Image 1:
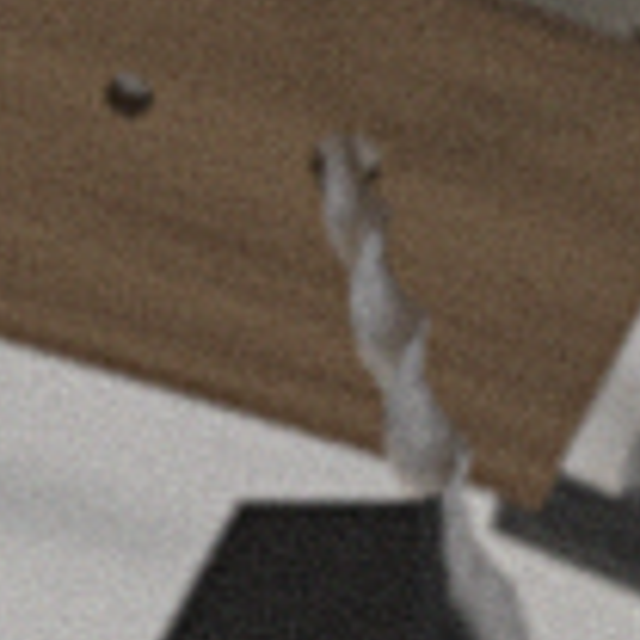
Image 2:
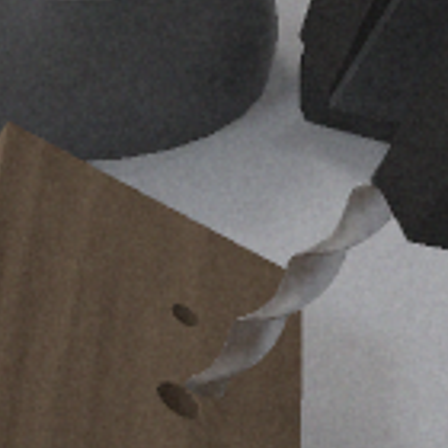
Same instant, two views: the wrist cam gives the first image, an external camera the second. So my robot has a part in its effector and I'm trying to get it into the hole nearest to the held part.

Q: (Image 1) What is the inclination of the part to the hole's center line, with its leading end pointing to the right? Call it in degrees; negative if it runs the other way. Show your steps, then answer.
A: Leading end at (344, 162)
30 mm back along its center line: (445, 506)
If it were straight, that would be at (282, 468)
The difference has a component of 169.0 px to the right
At about 21.68 px/mm, that's 169.0 / 21.68 = 7.8 mm
Its back end leans asin(7.8 / 30) = 15° that way, so its leading end points to the left
=> -15
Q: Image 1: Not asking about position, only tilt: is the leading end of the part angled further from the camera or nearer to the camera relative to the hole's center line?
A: nearer
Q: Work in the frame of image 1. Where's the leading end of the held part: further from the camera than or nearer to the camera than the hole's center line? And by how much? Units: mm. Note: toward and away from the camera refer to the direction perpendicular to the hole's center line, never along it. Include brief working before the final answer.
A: Image 1: leading end at (344, 162), hole at (346, 166)
Image 2: leading end at (203, 388), hole at (179, 400)
Let g be the gap along the axis, d the offset away from image 1's camera, and s the offset to the right in image 1
s ≈ -0.2 mm
In image 1 it looks -0.2 mm out along the axis: 0.47 g + 0.88 d = -0.2
In image 2 it looks 2.1 mm out along the axis: 0.87 g - 0.22 d - 0.45 s = 2.1
Solving: g = 2.0 mm, d = -1.3 mm
=> 1.3 mm nearer
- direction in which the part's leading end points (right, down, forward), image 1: [-0.22, -0.75, 0.63]
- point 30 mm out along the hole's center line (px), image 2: (362, 150)
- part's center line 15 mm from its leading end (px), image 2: (289, 294)
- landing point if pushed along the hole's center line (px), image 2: (192, 403)
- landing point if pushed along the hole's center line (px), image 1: (347, 147)
